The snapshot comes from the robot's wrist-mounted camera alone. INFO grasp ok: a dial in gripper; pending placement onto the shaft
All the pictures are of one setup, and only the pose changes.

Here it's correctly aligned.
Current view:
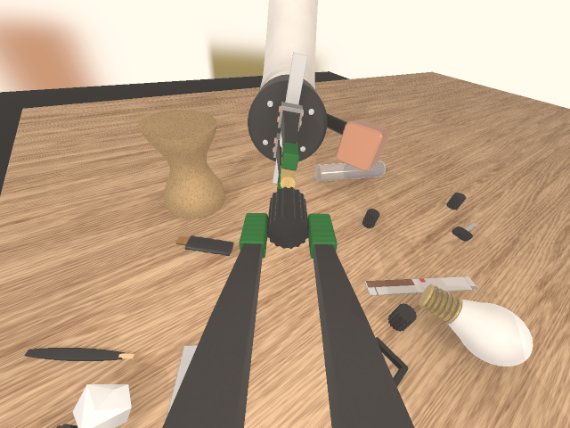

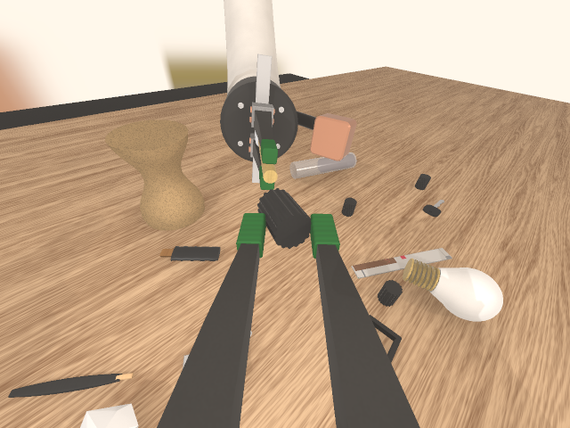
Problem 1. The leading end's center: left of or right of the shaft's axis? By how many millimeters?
Left, 0.7 mm
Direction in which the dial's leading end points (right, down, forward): [-0.38, -0.52, 0.77]

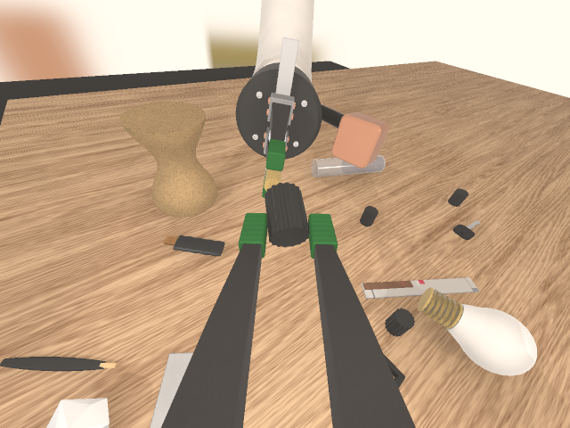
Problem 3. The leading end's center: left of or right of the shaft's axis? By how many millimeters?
Right, 5.1 mm
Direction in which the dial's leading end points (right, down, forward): [-0.13, -0.82, 0.55]

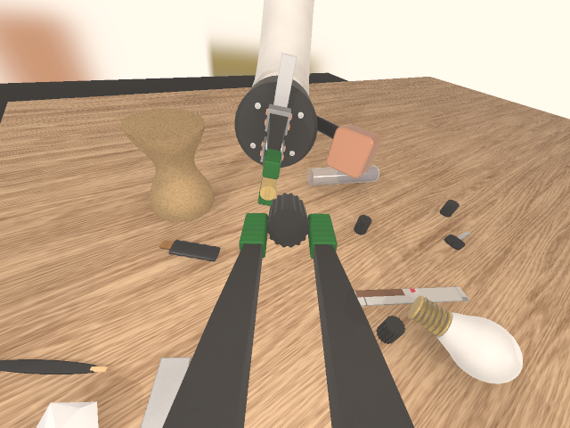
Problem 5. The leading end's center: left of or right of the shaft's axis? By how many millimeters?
Right, 10.2 mm
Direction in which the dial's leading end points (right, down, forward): [0.00, -0.34, 0.94]

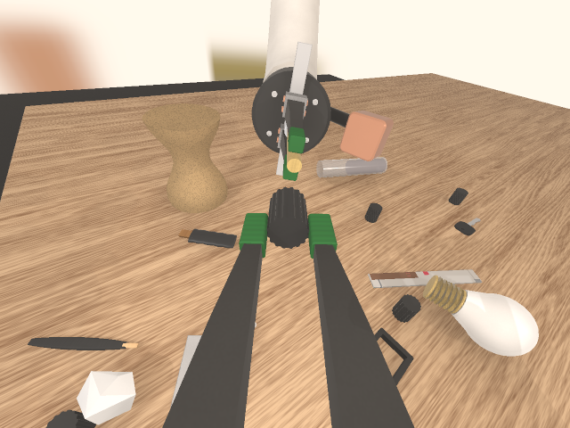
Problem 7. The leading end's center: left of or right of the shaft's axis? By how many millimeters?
Left, 3.9 mm
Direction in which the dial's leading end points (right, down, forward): [0.01, -0.58, 0.81]

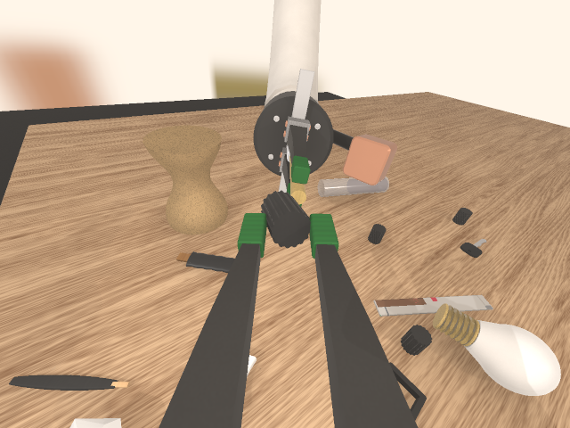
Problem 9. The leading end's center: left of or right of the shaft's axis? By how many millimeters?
Left, 10.2 mm
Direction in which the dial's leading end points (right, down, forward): [-0.26, -0.43, 0.86]
